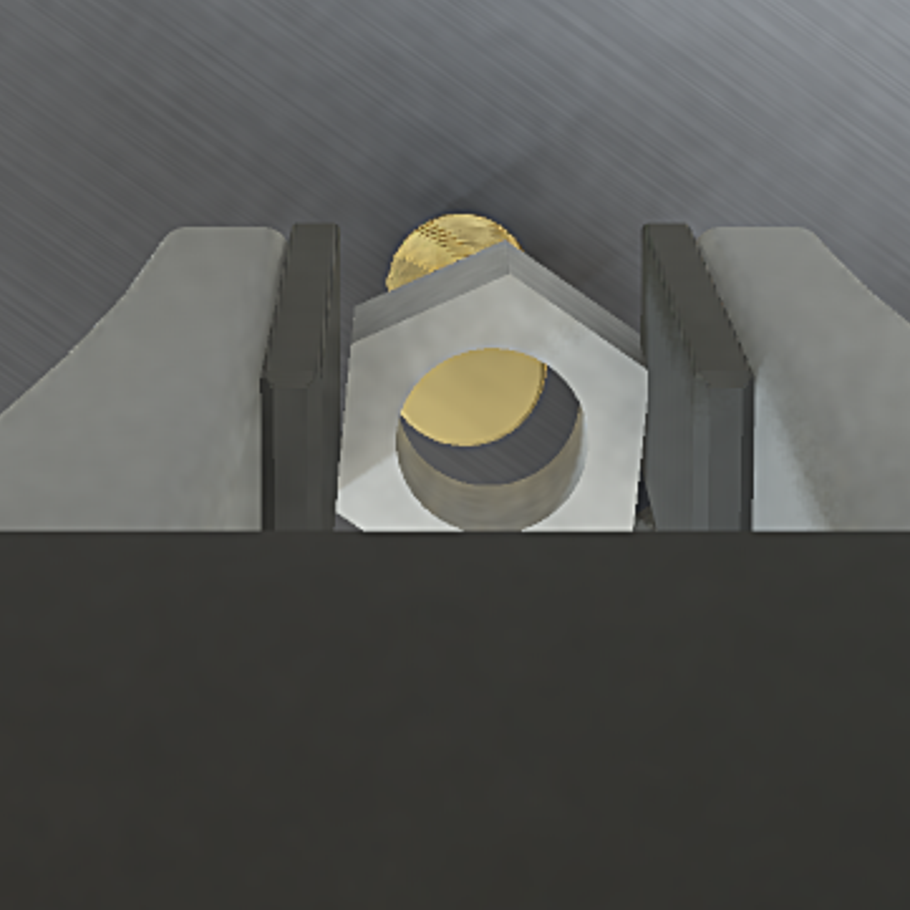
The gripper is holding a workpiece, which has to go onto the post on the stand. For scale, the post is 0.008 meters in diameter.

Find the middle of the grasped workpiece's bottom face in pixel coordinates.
(488, 397)
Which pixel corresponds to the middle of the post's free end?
(465, 369)
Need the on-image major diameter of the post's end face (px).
159
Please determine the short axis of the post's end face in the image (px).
153
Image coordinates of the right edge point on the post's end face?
(545, 364)
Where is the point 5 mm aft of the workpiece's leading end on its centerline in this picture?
(491, 429)
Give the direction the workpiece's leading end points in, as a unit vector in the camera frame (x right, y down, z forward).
[0.00, -0.14, 0.99]
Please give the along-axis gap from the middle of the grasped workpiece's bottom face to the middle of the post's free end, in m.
0.0083
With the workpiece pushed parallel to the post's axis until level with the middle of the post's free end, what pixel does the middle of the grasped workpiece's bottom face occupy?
(484, 349)
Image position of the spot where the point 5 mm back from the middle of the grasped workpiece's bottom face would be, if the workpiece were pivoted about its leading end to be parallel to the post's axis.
(491, 429)
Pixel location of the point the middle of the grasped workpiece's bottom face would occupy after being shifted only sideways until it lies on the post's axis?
(468, 419)
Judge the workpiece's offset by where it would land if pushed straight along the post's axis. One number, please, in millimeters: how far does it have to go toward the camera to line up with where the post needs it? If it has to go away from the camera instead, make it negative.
-0.9 mm
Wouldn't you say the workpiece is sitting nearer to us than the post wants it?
Yes
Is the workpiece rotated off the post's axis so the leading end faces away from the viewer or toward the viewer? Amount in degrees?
0°
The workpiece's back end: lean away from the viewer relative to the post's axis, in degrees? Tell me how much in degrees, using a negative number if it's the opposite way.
0
